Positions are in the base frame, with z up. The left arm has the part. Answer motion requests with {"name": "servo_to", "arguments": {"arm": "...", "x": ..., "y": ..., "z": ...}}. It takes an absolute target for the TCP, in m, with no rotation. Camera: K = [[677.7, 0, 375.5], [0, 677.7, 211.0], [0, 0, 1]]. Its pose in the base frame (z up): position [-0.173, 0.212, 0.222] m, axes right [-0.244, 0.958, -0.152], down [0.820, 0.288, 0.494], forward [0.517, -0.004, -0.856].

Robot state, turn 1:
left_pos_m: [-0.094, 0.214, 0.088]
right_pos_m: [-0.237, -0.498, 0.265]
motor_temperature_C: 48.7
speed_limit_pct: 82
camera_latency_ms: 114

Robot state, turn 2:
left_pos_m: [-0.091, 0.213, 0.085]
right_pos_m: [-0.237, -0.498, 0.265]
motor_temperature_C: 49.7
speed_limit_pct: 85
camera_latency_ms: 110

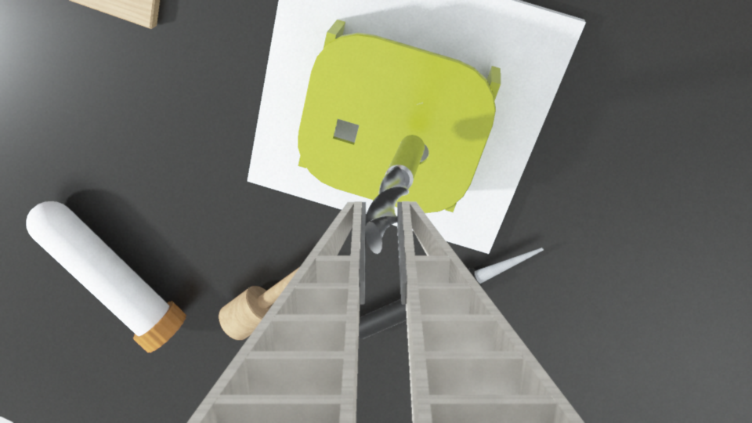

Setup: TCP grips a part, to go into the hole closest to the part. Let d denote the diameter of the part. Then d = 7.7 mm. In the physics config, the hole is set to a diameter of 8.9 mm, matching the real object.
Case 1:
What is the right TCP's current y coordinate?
-0.498 m

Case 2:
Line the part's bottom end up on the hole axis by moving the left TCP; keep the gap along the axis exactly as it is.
{"name": "servo_to", "arguments": {"arm": "left", "x": -0.085, "y": 0.215, "z": 0.085}}

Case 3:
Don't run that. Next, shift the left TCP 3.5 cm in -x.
{"name": "servo_to", "arguments": {"arm": "left", "x": -0.126, "y": 0.213, "z": 0.085}}
